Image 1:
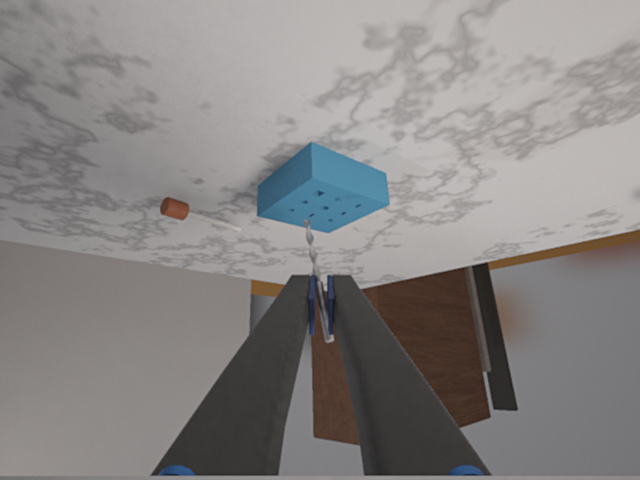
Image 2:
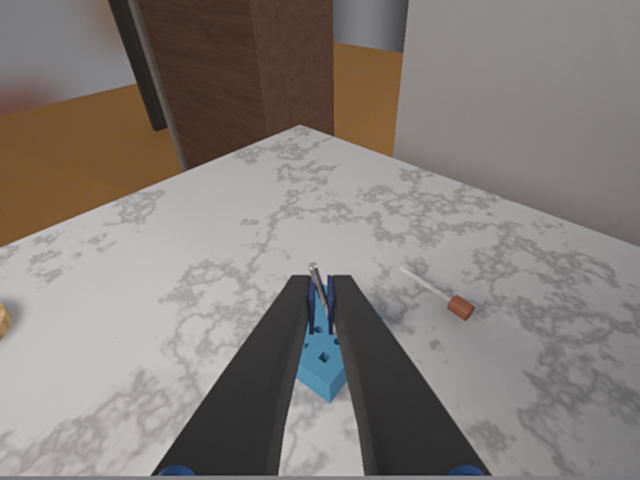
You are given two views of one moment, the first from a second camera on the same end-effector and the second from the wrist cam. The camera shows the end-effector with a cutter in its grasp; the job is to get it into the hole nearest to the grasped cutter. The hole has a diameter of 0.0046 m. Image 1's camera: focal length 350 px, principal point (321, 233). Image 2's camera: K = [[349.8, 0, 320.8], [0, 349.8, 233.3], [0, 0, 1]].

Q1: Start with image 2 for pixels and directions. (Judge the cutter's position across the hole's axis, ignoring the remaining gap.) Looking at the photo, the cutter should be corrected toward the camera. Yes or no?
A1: No

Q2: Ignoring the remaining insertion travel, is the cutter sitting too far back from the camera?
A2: No.

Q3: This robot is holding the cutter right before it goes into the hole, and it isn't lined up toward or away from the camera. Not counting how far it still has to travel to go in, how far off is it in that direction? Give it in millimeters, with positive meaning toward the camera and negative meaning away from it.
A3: +3.5 mm

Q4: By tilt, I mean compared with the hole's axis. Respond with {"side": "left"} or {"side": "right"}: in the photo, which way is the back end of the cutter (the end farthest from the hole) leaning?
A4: {"side": "left"}

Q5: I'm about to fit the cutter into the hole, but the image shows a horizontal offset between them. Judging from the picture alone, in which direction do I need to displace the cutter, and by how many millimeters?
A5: Right, 1.3 mm.

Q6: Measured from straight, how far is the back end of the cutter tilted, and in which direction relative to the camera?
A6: 8°, toward the camera

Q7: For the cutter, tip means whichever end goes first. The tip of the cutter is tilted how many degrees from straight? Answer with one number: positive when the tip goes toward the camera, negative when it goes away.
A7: -8°

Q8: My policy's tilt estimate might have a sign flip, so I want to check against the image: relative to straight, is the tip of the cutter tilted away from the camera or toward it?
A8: The tip is tilted away from the camera.
